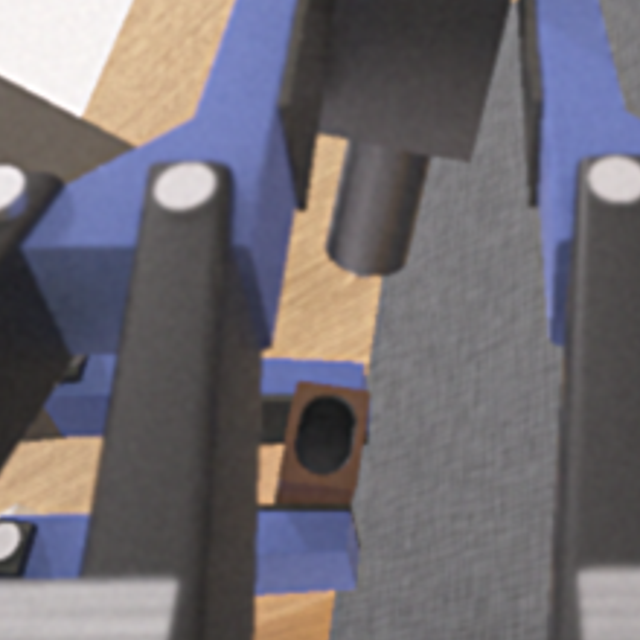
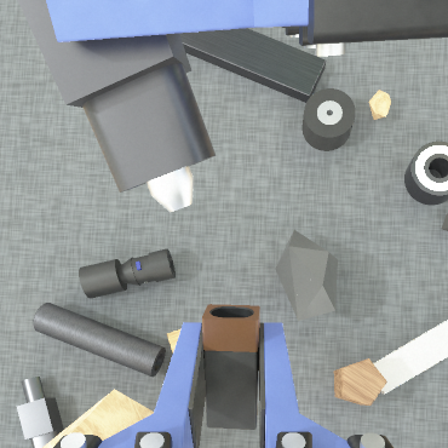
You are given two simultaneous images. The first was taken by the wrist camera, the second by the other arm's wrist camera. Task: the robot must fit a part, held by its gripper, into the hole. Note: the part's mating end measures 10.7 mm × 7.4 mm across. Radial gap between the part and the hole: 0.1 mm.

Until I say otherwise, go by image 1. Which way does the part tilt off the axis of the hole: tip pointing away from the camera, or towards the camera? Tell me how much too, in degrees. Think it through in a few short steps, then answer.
If it were straight, the part would be seen about 32° from end-on
It's seen about 52° from end-on
Its back end leans 52 - 32 = 20° away from the camera, so its tip points towards the camera
Final answer: Towards, 20 deg

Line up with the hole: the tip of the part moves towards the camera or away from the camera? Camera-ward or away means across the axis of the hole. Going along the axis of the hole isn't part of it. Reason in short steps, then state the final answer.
Image 1: tip at (361, 264), hole at (326, 433)
Image 2: tip at (181, 208), hole at (231, 312)
Let g be the gap along the axis, d the offset away from image 1's camera, and s the offset to the right in image 1
s ≈ -0.6 mm
In image 1 it looks 20.9 mm out along the axis: 0.4 g + 0.92 d = 20.9
In image 2 it looks 24.3 mm out along the axis: 0.94 g + 0.06 d + 0.35 s = 24.3
Solving: g = 25.3 mm, d = 11.7 mm
Final answer: Towards
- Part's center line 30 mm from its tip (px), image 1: (404, 66)
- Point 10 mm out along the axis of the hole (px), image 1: (333, 401)
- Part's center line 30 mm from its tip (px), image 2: (123, 63)
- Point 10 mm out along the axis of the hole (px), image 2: (231, 274)
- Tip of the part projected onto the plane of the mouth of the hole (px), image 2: (187, 310)
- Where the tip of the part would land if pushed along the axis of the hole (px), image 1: (340, 355)
